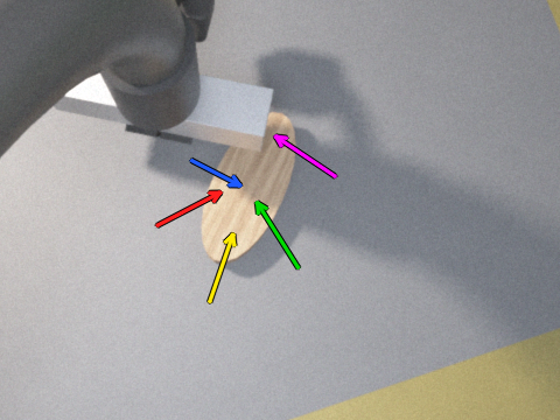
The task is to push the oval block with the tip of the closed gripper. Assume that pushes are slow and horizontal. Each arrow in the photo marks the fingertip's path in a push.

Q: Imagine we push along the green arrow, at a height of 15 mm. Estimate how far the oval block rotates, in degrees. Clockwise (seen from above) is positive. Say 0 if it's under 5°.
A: 0
